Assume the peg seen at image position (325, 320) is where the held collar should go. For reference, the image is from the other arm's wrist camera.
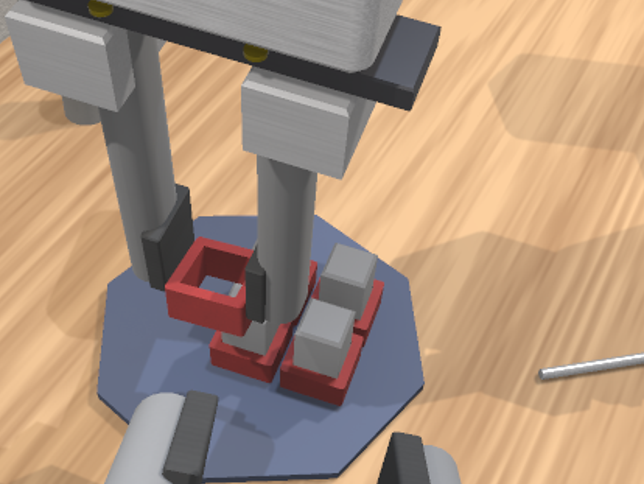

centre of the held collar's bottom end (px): [221, 300]
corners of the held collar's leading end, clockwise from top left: [200, 265], [272, 284], [243, 338], [167, 317]
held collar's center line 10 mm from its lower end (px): [219, 277]
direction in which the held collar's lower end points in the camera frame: [-0.04, 0.69, 0.72]
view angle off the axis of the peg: 36°
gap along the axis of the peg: 31 mm
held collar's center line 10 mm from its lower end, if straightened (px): [219, 281]
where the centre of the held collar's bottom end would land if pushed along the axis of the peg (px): [224, 352]
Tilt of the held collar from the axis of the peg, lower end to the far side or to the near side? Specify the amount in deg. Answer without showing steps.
8° to the near side
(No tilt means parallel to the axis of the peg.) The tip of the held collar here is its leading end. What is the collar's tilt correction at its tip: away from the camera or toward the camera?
The tip needs 8° away from the camera.
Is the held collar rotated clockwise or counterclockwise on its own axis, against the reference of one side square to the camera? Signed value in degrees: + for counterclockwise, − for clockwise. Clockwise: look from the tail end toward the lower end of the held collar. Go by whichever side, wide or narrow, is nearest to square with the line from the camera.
-26
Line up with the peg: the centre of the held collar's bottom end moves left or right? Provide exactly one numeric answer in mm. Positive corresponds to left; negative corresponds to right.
-35
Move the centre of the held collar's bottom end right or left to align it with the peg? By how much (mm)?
35 mm right
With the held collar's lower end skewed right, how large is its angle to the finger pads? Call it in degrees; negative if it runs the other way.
5
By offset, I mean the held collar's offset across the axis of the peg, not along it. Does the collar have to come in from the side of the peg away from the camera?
No
